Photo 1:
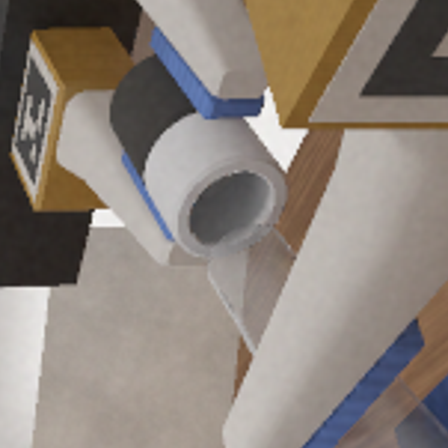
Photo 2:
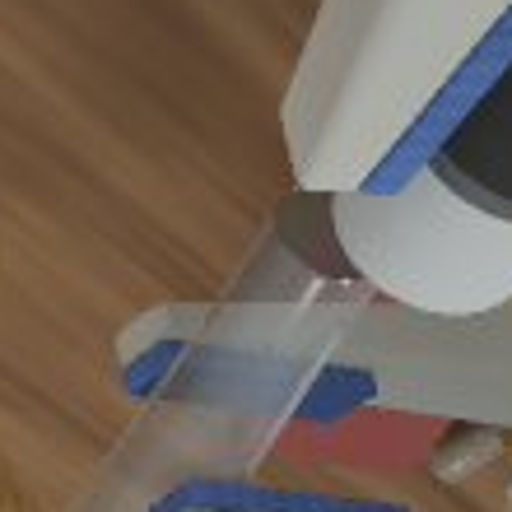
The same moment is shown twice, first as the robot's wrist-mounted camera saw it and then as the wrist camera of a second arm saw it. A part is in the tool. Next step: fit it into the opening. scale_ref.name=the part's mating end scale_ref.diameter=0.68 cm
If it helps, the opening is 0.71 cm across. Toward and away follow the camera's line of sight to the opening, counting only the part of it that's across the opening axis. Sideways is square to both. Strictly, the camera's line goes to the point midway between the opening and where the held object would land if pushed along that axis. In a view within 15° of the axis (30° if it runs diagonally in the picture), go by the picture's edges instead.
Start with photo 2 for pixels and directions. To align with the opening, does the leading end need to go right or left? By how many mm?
Right, 3.4 mm
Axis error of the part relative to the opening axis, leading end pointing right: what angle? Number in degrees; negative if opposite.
-4
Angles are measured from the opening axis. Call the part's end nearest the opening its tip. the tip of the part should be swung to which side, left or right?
right
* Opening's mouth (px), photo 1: (231,210)
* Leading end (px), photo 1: (244,257)
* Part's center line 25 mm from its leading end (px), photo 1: (353,417)
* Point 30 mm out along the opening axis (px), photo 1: (368,419)
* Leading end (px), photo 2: (339,228)
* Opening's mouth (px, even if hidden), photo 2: (429,230)
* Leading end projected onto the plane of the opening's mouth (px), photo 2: (359,205)
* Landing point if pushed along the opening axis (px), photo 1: (235,243)
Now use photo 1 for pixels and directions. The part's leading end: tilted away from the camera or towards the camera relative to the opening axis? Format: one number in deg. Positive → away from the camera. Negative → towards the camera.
+4
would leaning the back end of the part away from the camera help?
yes
